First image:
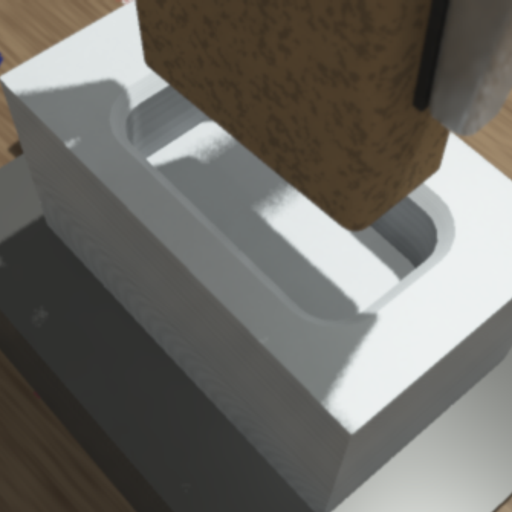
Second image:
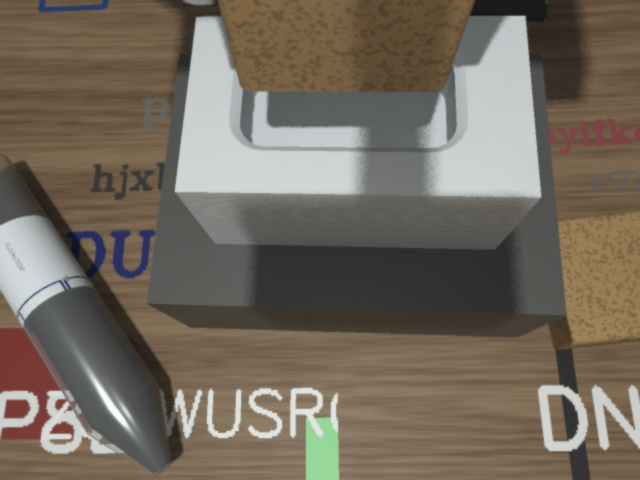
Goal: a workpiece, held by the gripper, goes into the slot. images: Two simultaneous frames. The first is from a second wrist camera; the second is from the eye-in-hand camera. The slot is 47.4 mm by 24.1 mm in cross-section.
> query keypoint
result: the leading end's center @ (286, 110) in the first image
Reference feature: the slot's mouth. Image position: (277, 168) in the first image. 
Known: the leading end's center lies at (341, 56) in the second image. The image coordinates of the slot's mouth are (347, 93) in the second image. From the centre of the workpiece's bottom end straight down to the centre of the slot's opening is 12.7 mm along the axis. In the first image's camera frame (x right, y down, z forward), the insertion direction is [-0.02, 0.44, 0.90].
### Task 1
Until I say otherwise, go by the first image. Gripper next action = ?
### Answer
It's lined up and straight, so guide it straight in.
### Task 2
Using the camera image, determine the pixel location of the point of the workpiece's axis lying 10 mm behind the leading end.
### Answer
(289, 47)
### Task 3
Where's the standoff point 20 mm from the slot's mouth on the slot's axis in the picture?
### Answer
(285, 60)
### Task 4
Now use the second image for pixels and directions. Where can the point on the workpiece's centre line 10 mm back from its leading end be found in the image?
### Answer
(343, 21)
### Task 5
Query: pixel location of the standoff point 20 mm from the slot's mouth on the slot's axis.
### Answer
(347, 33)
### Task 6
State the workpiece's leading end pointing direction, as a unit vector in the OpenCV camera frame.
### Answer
[0.01, 0.30, 0.95]
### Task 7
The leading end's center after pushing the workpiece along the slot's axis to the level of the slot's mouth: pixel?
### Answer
(342, 92)
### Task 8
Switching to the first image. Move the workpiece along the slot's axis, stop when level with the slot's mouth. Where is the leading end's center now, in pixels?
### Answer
(281, 174)
